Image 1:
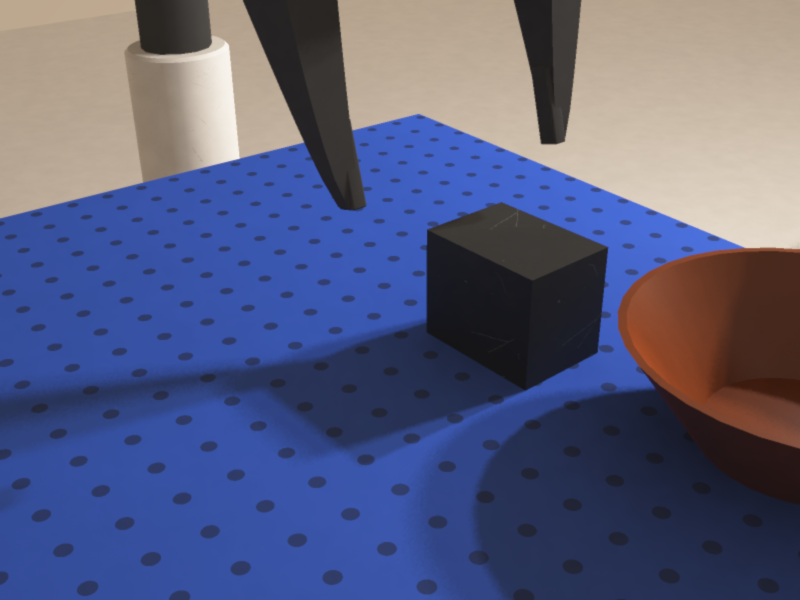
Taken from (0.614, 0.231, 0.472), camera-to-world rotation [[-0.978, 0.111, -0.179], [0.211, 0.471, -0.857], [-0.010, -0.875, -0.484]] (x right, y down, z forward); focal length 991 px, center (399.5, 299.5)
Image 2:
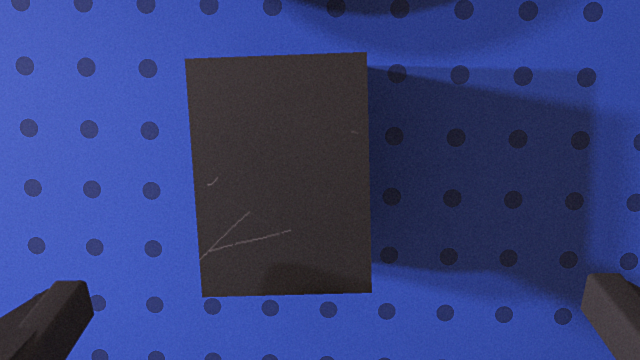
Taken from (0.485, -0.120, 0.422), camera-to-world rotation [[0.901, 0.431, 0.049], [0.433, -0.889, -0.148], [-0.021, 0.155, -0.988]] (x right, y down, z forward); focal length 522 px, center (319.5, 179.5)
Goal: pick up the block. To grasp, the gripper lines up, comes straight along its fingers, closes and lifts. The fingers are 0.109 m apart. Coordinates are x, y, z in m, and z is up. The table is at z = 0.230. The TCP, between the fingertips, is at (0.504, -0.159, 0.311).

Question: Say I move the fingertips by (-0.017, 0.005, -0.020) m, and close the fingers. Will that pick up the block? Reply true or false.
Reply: false

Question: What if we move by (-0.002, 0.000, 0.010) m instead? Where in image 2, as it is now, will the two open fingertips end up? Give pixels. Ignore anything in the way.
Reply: (59, 312) and (598, 306)

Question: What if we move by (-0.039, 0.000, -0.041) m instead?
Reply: (31, 190) and (398, 184)

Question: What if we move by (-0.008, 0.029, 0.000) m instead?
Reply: (107, 165) and (620, 156)

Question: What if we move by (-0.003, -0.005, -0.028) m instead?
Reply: (122, 271) and (516, 265)
